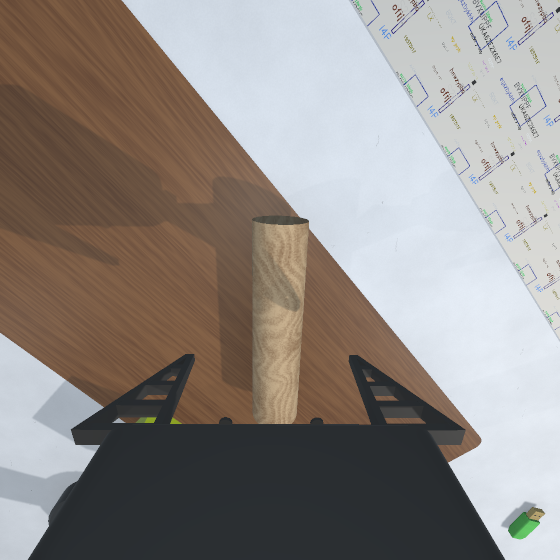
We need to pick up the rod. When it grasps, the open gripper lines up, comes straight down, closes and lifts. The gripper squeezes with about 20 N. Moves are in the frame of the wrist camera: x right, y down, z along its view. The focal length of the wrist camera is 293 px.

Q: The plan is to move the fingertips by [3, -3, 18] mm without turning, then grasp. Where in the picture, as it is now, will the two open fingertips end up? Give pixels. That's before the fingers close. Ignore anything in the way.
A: [208, 344] and [347, 345]

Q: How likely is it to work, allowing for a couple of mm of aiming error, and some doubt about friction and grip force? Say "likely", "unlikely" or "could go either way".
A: unlikely
